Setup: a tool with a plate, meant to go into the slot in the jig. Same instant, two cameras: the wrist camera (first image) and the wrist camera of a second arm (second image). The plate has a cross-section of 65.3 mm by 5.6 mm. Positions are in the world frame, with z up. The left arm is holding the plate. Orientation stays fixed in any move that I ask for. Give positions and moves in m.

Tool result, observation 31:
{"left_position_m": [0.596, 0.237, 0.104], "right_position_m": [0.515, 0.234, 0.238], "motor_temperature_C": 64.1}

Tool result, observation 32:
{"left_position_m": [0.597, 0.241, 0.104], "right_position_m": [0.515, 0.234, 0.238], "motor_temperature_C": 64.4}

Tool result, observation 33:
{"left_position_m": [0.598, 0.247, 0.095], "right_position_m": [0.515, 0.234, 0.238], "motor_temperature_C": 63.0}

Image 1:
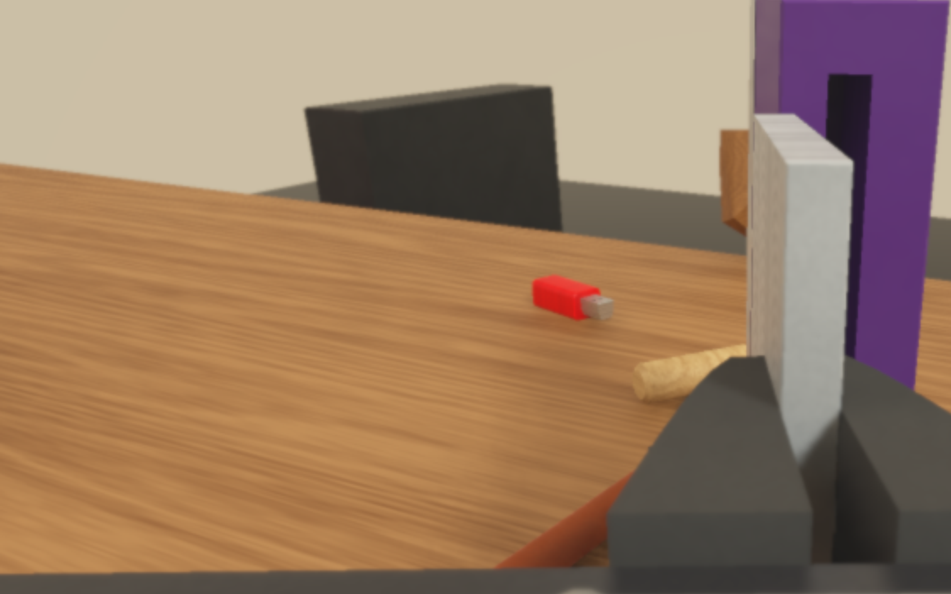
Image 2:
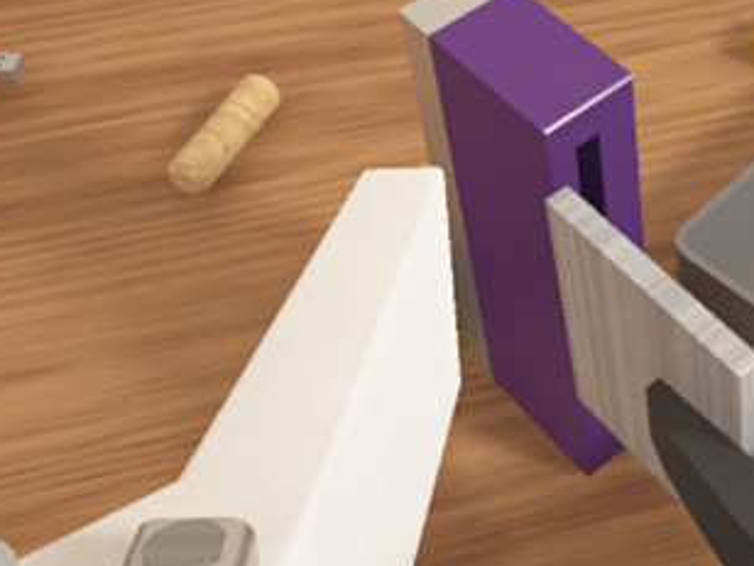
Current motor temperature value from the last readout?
63.0 C
